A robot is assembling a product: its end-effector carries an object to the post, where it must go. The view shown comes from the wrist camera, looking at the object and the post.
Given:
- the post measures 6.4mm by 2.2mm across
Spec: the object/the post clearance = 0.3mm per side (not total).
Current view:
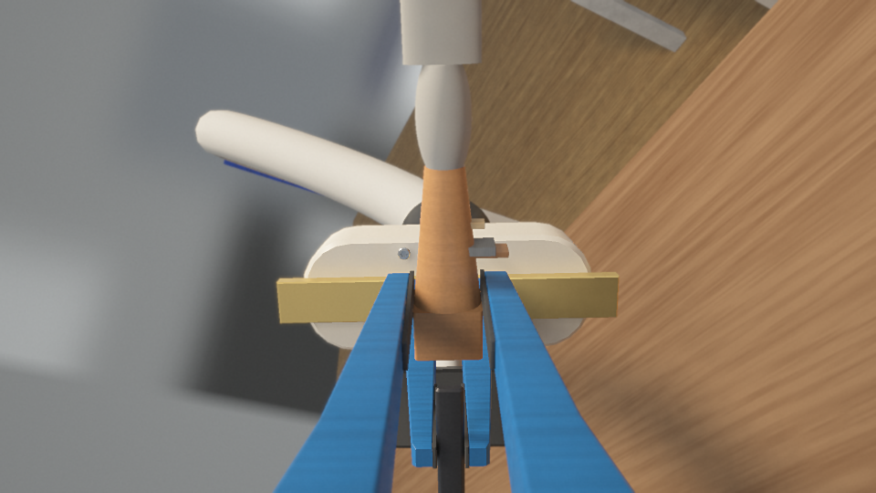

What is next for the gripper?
It's lined up and straight, so push it straight on.
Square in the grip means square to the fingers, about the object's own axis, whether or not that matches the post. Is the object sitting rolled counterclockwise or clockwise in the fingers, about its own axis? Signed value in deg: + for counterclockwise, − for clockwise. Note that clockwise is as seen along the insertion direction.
0
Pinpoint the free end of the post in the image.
(449, 387)
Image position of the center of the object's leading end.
(448, 348)
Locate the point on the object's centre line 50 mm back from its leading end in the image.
(443, 113)
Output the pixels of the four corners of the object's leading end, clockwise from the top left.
(416, 337), (480, 336), (482, 360), (414, 361)
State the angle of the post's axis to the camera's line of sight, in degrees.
56 degrees
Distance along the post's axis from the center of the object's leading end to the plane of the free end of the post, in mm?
9.8 mm
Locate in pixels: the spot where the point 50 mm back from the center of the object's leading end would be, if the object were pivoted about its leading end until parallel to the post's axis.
(443, 114)
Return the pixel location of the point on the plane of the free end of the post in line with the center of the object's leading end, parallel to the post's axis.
(449, 387)
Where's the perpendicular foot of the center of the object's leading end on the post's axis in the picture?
(448, 348)
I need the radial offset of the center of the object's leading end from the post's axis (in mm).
0.1 mm
